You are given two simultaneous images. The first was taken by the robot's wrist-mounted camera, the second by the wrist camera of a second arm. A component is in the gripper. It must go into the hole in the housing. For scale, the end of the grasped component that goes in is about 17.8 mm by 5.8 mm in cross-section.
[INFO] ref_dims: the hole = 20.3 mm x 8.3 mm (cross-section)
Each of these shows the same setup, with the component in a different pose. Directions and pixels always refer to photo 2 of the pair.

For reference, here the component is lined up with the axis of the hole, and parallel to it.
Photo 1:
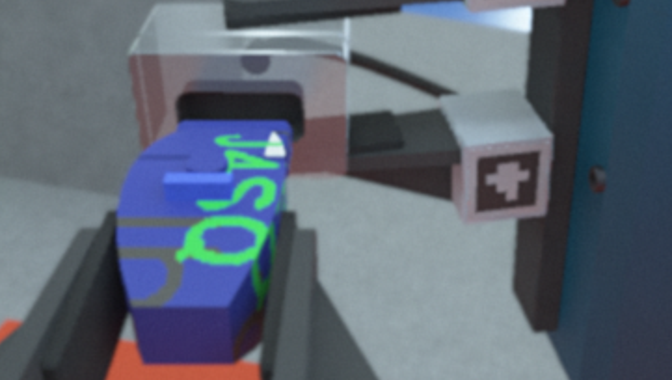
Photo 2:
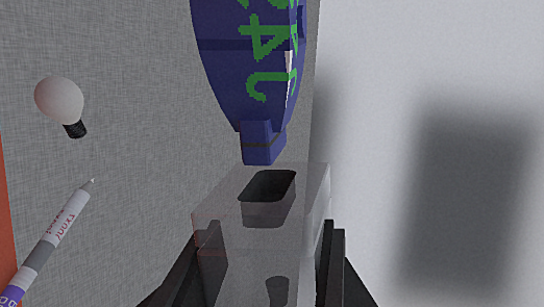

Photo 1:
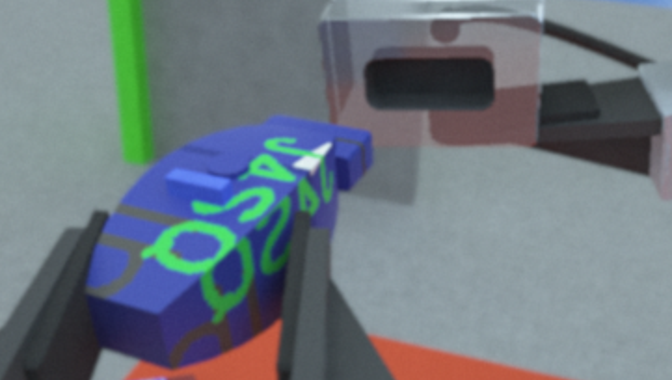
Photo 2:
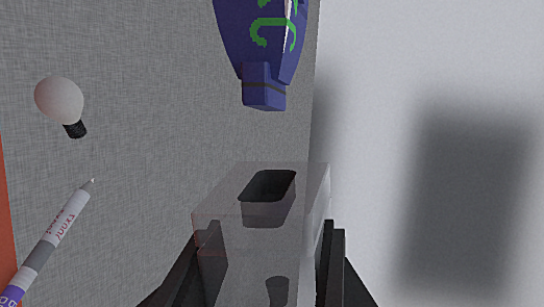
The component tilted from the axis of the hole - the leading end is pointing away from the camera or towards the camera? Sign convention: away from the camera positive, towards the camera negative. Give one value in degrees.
-15
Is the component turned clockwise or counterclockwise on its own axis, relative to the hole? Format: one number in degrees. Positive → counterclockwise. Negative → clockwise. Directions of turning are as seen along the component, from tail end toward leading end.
-2
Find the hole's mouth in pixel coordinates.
(268, 184)
